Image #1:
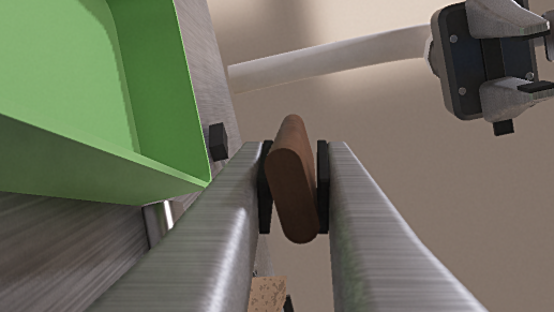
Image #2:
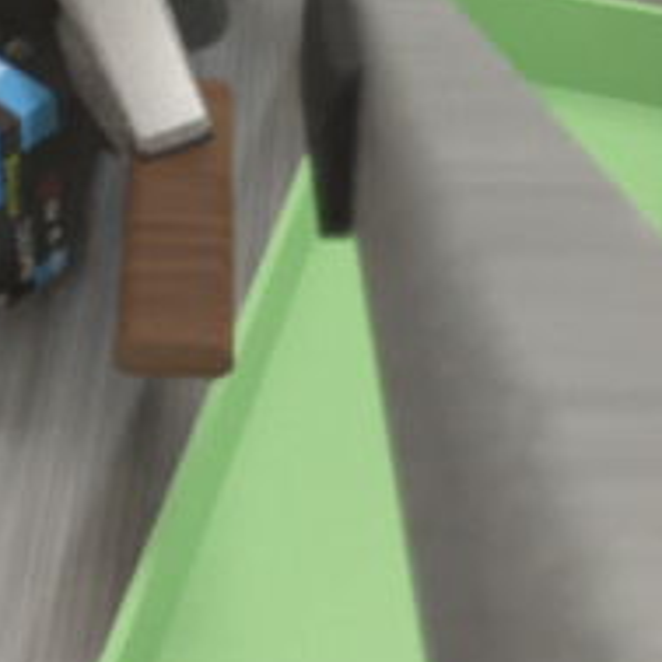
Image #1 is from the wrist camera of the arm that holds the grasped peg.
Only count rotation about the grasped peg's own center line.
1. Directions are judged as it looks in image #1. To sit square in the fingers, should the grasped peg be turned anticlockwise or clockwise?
Clockwise

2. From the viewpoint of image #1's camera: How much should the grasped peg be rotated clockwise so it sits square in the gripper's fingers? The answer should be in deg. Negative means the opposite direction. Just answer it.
16

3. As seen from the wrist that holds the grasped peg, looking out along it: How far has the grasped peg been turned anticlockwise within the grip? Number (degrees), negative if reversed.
16

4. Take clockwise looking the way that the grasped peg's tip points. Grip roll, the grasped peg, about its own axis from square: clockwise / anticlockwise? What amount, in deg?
16° anticlockwise
